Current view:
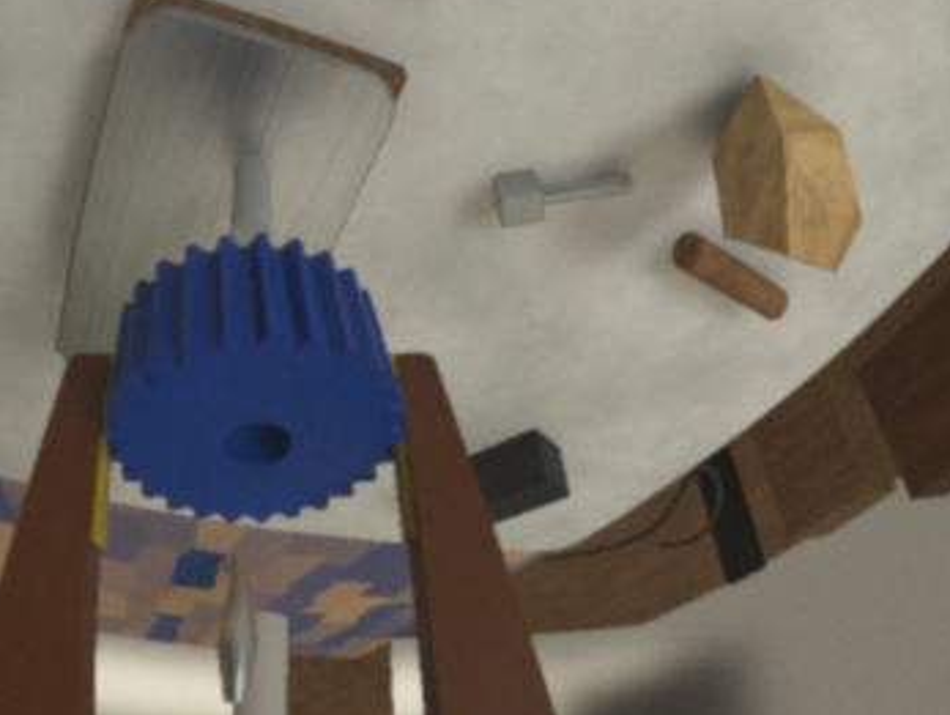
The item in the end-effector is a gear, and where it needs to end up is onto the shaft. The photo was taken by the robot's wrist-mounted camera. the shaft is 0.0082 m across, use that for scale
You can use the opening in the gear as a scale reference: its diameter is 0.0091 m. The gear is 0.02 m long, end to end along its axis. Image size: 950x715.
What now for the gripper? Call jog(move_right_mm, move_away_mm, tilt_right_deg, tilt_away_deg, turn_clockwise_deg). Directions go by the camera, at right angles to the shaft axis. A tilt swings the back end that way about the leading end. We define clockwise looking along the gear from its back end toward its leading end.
jog(0.5, 0.5, -3, -1, 0)
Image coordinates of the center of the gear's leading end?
(248, 341)
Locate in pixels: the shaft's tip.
(251, 239)
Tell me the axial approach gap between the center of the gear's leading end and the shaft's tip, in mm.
29 mm
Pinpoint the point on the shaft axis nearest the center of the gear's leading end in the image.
(251, 344)
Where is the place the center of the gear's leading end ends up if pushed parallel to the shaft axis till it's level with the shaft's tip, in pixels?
(248, 237)
